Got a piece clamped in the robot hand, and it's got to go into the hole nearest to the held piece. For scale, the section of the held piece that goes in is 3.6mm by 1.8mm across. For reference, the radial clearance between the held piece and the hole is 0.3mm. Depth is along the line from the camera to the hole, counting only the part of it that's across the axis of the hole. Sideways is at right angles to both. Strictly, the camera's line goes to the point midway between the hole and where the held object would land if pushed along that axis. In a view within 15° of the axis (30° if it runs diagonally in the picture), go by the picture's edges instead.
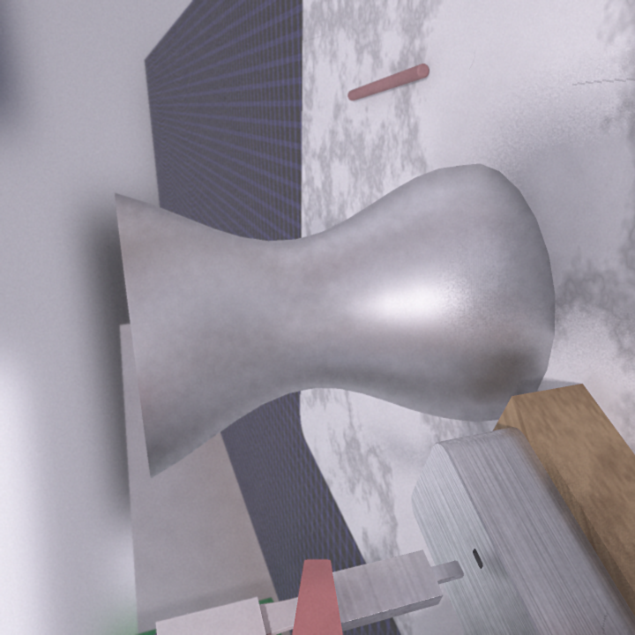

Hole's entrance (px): (477, 558)
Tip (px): (459, 568)
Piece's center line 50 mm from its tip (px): (231, 629)
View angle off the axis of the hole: 64.0 deg
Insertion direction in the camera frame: [0.95, -0.12, 0.28]
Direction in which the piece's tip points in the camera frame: [0.95, -0.12, 0.28]
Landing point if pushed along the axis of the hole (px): (473, 565)

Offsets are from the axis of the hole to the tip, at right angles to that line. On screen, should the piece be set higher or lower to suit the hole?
higher

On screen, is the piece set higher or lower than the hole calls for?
lower

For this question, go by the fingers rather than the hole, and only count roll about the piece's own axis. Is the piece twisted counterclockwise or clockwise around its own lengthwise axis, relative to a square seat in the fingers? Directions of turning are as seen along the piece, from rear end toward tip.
Clockwise

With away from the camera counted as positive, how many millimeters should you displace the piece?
-2.9 mm

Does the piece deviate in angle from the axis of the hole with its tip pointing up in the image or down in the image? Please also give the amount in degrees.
0.0 deg

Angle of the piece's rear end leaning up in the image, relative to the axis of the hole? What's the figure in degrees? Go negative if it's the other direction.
0.0

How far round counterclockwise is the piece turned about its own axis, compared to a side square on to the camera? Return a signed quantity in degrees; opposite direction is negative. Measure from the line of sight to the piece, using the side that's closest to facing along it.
21.1
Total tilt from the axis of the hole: 0.0 deg
